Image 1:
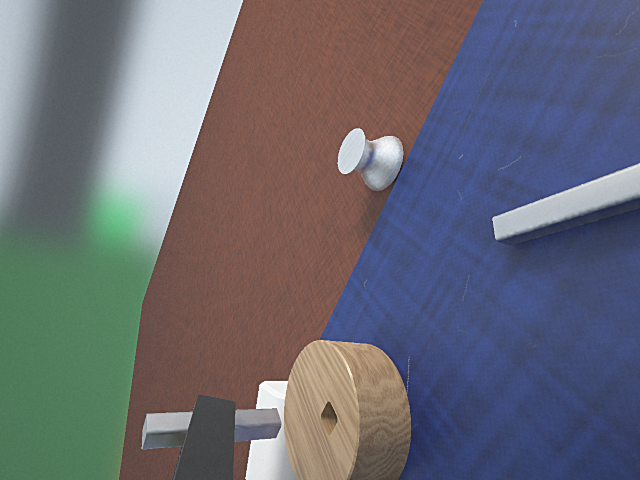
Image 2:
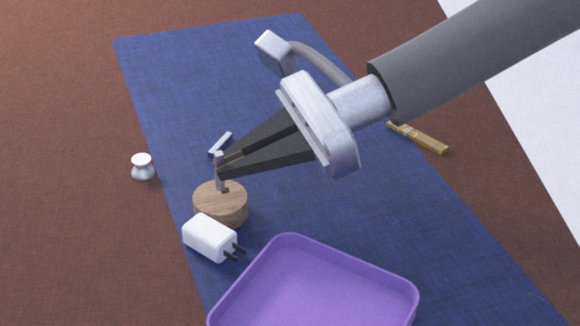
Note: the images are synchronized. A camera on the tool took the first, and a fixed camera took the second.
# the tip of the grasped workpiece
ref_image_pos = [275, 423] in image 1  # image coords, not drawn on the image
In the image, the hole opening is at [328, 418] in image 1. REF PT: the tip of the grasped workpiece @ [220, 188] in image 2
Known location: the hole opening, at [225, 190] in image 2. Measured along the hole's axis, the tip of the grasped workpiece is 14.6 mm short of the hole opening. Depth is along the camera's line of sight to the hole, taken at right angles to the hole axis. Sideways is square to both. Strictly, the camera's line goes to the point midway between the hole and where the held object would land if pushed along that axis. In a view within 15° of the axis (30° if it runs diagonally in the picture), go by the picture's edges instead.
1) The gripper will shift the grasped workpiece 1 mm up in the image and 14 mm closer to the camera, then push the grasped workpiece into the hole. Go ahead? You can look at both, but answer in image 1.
Yes. It's already straight, so go ahead.
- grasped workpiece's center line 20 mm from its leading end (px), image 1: [222, 426]
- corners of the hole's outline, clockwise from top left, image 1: [328, 398], [338, 419], [328, 438], [319, 416]
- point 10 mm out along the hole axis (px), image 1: [304, 419]
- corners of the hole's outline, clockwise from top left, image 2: [219, 188], [228, 186], [230, 192], [222, 194]
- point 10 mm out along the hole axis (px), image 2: [224, 183]
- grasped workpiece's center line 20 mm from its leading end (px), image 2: [219, 173]
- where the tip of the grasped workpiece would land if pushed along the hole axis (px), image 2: [220, 199]
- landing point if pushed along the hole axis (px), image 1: [310, 421]
